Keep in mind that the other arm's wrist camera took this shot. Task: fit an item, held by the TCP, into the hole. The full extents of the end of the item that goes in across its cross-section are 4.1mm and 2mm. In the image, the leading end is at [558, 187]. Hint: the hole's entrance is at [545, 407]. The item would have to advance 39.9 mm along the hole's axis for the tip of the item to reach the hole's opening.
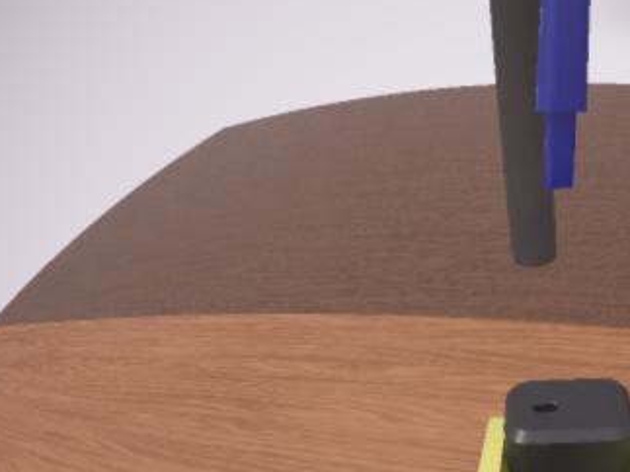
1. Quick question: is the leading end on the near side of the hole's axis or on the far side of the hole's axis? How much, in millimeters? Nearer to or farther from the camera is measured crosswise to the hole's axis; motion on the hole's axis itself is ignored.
Near side, 5.0 mm
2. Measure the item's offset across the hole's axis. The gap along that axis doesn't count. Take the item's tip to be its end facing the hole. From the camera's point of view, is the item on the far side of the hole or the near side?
The near side
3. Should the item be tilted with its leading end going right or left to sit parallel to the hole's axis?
Right
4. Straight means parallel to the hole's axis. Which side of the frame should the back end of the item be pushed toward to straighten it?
Left
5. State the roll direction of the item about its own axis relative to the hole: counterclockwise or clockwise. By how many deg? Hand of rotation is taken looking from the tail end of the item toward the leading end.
Can't tell exactly from this view: probably between 15° clockwise and 15° counterclockwise. I'd look again from closer, or from another side.
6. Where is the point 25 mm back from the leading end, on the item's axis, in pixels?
[565, 6]
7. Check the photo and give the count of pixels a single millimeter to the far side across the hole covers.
3.2
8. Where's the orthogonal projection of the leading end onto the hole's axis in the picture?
[536, 181]
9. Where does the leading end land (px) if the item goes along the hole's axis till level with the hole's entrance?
[563, 423]
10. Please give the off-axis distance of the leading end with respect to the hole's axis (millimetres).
5.9 mm
